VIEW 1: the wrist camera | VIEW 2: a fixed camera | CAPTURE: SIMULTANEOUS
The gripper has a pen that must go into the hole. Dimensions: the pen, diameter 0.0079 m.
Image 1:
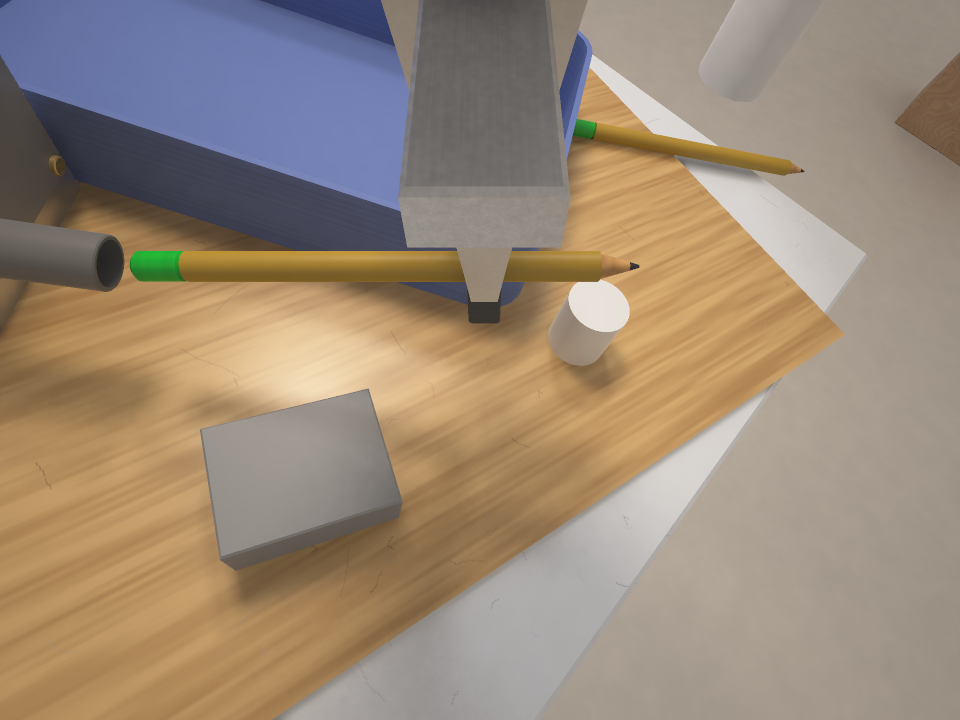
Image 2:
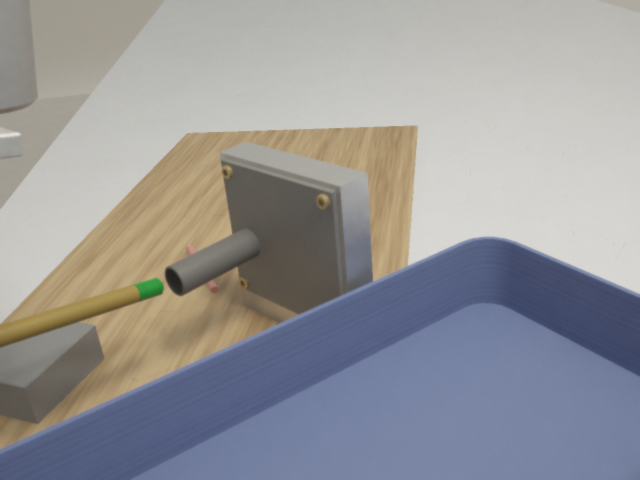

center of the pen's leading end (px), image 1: (137, 266)
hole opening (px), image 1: (110, 263)
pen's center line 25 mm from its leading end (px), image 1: (232, 266)
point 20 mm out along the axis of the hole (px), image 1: (191, 275)
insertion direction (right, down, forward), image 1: [-0.98, -0.13, -0.15]
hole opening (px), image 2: (174, 281)
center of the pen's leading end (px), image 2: (159, 285)
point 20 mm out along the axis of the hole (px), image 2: (135, 301)
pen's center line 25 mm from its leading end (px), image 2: (109, 301)
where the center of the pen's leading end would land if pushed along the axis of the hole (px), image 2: (172, 279)
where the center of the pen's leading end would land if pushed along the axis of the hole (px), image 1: (107, 262)
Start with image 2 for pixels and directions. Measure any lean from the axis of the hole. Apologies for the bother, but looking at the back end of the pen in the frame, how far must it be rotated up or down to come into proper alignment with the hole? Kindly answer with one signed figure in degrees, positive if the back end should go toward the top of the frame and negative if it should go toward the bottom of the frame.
-8°
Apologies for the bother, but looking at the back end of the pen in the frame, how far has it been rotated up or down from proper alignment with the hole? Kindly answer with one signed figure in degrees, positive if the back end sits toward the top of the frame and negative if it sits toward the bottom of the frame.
+8°
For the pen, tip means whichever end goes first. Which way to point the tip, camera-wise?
Toward the camera.
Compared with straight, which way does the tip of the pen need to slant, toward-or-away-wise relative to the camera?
Toward the camera
